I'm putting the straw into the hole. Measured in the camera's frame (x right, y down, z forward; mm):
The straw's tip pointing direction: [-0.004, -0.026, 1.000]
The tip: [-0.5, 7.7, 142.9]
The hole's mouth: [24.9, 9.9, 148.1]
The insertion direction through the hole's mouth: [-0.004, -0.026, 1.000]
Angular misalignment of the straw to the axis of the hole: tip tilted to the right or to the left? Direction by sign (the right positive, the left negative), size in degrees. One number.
0

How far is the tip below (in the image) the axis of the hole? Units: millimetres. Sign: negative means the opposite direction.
-2.3

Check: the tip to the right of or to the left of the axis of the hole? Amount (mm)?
left, 25.4 mm
